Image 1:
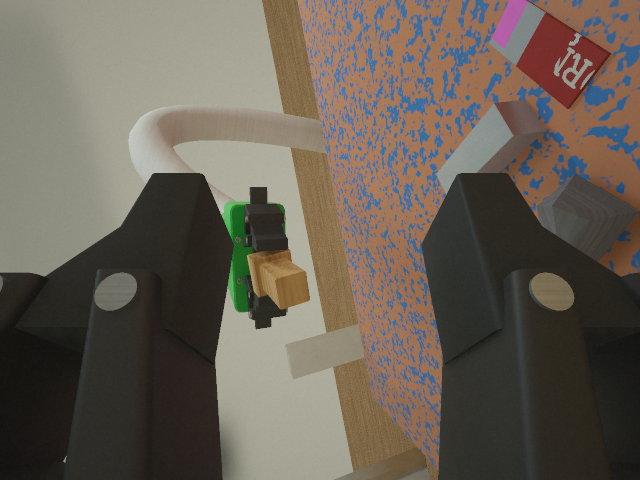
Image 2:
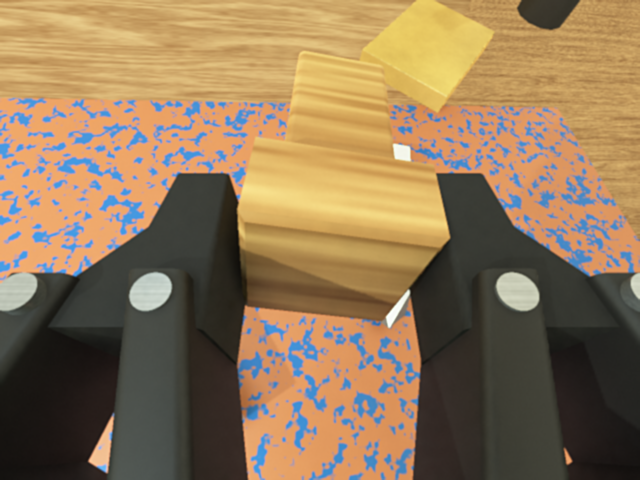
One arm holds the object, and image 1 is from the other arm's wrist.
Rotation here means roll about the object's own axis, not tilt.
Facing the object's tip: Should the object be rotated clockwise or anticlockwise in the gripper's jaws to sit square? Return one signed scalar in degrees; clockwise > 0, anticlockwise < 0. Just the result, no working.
+9
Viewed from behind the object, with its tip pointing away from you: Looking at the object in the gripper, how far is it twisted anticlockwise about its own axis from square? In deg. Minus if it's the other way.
-9
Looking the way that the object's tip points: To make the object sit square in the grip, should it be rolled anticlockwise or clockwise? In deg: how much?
9° anticlockwise
